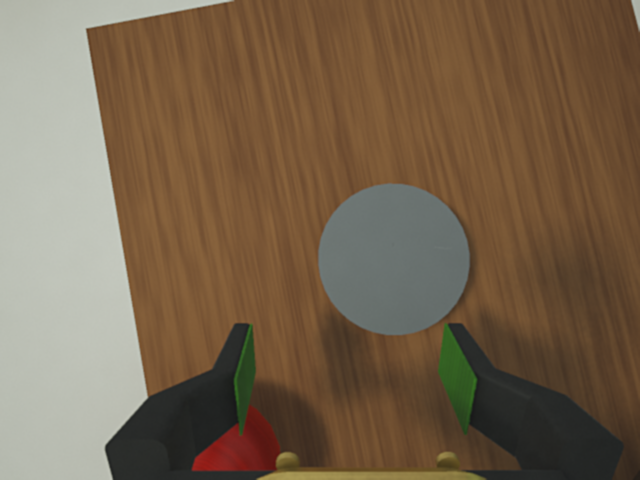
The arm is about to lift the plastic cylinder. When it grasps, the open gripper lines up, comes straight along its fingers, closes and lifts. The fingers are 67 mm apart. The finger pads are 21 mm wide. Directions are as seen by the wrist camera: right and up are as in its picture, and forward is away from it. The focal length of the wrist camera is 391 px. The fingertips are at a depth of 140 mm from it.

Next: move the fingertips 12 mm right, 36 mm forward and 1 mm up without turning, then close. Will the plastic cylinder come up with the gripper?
No

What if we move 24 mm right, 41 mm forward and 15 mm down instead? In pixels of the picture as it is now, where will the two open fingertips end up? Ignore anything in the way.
(320, 356) and (464, 356)

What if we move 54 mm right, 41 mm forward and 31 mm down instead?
(386, 391) and (531, 390)
